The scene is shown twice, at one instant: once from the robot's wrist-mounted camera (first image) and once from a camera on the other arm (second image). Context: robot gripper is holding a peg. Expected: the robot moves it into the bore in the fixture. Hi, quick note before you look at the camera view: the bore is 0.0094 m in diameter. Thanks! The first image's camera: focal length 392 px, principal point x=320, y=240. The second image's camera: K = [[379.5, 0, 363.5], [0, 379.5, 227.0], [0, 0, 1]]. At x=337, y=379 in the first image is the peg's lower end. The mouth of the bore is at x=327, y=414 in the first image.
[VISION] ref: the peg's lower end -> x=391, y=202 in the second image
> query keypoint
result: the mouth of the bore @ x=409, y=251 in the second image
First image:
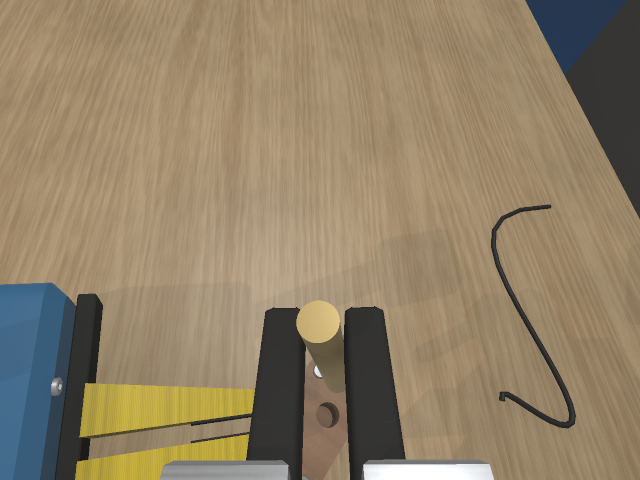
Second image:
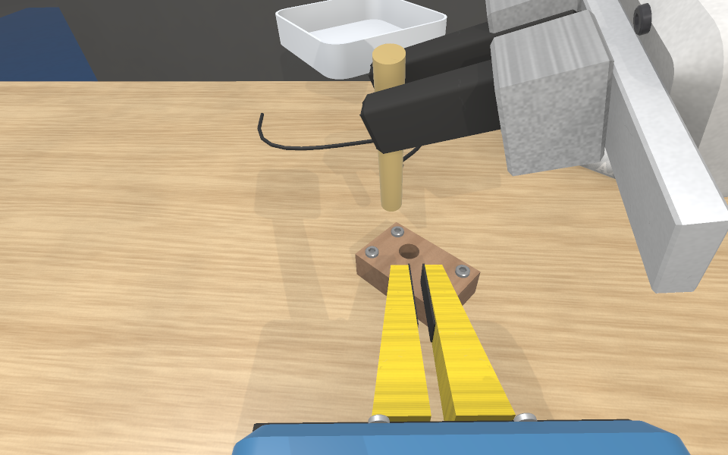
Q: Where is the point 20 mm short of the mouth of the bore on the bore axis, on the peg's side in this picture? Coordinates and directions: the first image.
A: x=338, y=409
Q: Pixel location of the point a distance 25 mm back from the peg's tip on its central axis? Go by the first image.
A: x=332, y=364
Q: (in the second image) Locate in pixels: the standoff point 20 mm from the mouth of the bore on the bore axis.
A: x=410, y=218
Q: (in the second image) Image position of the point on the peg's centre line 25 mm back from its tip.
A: x=390, y=161
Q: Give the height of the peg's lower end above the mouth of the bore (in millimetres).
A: 30
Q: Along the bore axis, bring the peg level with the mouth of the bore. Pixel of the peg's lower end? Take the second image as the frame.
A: x=390, y=253
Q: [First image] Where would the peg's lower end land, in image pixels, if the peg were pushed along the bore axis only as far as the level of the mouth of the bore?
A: x=321, y=393
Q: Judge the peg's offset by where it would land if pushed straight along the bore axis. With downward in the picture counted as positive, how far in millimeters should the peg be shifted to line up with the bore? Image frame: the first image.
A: +8 mm
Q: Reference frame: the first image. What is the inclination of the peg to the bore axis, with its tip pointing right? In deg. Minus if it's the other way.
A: 16
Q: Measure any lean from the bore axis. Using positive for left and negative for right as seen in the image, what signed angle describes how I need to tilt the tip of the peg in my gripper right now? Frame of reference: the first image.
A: 16°
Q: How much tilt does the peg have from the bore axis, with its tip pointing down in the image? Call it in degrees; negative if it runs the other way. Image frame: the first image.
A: -1
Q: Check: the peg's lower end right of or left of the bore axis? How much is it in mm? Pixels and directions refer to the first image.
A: 3 mm left
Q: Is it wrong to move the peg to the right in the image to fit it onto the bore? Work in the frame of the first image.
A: No
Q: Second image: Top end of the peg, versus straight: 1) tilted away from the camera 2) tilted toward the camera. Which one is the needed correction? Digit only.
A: 1
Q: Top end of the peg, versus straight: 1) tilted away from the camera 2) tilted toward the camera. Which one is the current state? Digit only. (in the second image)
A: 2
